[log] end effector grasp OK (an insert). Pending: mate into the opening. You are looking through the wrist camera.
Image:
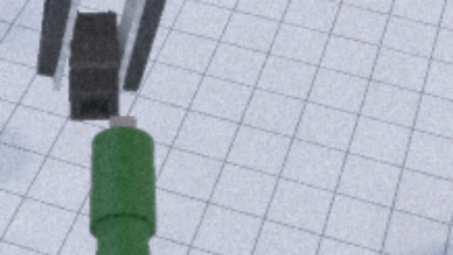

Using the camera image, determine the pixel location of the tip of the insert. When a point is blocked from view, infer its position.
(122, 122)
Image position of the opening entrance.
(94, 107)
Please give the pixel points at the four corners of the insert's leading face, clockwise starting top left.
(109, 116), (136, 116), (136, 128), (109, 128)
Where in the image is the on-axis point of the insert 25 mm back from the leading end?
(123, 234)
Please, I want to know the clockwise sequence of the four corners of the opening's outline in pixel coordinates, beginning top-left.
(79, 100), (109, 99), (109, 114), (79, 114)
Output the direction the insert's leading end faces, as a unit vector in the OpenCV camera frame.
[0.00, -0.80, 0.61]
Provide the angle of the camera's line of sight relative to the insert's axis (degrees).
44.9°
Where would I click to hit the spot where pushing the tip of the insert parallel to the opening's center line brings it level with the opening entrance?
(122, 107)
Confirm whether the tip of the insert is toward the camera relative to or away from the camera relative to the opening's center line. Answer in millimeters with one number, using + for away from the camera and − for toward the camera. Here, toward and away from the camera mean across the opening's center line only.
0.2
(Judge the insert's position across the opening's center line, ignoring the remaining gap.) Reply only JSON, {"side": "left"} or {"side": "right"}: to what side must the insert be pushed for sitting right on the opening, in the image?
{"side": "left"}
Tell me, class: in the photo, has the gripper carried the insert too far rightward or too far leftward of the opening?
It has carried it too far rightward.
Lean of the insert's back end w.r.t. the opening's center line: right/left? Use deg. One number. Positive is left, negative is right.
1.5
